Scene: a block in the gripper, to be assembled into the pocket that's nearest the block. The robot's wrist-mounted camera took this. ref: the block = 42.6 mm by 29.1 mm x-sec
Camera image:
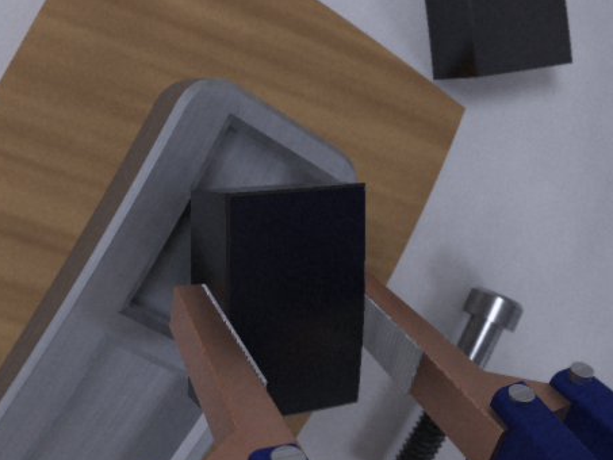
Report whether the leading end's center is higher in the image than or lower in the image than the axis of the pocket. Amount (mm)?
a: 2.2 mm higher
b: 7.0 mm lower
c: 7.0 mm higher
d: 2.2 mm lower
b
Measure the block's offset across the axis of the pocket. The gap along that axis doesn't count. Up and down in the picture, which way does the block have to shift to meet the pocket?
Up
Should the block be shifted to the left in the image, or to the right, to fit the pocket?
It should be shifted to the left.
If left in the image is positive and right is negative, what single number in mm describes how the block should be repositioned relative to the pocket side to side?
+0.9 mm
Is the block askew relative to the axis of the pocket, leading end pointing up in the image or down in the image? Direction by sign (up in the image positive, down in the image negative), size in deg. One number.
-6
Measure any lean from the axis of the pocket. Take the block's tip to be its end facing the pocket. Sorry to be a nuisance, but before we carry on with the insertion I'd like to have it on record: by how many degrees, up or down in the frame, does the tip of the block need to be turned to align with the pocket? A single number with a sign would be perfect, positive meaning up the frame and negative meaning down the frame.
+6°
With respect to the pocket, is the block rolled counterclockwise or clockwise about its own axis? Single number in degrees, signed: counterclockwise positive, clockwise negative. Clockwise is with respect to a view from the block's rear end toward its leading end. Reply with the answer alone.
30
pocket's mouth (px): (239, 248)
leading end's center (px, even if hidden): (255, 288)
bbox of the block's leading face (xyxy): [189, 184, 313, 391]
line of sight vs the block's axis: 26°
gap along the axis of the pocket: 7.7 mm
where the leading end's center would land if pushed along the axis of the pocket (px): (241, 279)
